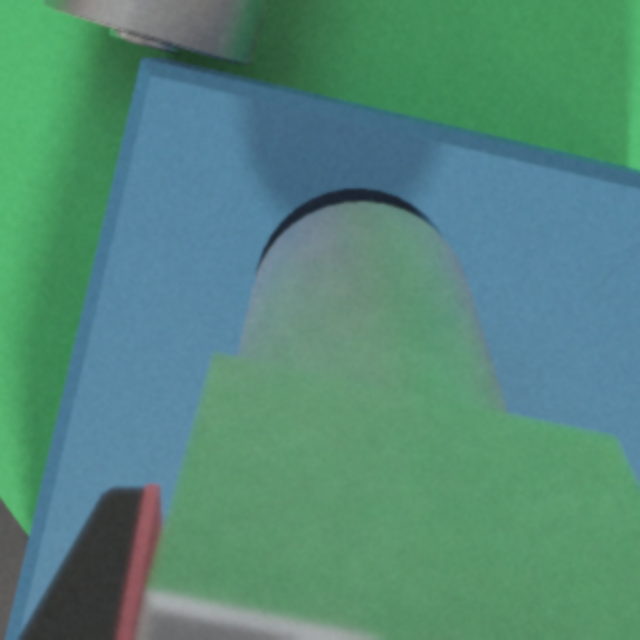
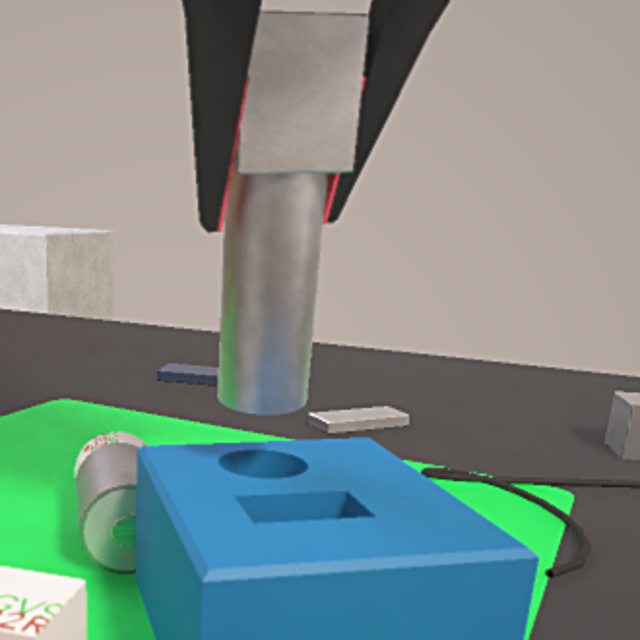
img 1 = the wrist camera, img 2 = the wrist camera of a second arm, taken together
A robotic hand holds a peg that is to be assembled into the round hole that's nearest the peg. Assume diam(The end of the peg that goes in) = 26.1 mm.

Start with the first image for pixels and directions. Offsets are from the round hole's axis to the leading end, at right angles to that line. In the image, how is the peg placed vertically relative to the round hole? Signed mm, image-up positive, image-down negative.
+1.1 mm

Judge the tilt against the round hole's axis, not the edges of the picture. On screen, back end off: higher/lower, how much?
Lower, 7°

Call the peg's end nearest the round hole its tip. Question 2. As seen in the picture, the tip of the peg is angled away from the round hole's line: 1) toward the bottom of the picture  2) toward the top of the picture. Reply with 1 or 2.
2

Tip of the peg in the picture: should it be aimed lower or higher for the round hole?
lower

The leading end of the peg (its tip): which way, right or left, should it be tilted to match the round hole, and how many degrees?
Left, 4°

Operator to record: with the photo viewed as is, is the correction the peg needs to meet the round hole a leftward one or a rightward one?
Rightward
